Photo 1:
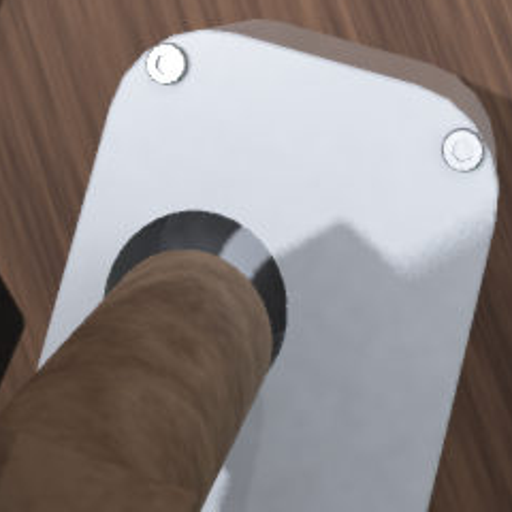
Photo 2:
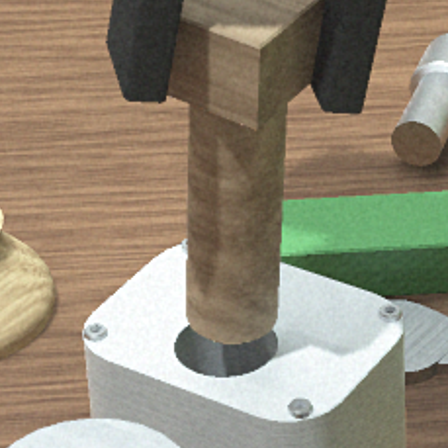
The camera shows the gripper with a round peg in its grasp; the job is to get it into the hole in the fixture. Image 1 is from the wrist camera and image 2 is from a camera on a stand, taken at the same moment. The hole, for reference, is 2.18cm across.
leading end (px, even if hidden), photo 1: (190, 332)
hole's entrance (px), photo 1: (194, 308)
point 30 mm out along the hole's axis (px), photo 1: (134, 377)
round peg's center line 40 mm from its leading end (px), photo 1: (86, 486)
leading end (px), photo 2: (231, 320)
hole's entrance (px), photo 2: (225, 344)
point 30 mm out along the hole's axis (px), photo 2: (218, 225)
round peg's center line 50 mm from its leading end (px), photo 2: (237, 122)
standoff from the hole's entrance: 5.9 mm
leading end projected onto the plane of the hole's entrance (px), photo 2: (232, 343)
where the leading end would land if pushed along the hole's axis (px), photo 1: (200, 320)
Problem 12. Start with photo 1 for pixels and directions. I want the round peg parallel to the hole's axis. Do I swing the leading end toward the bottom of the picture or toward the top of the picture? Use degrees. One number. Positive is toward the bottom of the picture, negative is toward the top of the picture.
5
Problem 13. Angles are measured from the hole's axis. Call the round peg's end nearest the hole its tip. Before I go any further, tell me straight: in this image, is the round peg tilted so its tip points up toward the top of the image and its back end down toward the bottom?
Yes
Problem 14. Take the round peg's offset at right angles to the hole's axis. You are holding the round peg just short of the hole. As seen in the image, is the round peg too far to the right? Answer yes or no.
Yes
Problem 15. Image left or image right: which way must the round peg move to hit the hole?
Image left
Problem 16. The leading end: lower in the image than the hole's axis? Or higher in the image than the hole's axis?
lower
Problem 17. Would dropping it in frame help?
No
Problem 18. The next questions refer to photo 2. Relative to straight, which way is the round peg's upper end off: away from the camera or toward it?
Its upper end is off toward the camera.
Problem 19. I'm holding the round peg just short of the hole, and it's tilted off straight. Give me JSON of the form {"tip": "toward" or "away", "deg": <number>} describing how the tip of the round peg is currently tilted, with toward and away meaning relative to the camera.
{"tip": "away", "deg": 3}
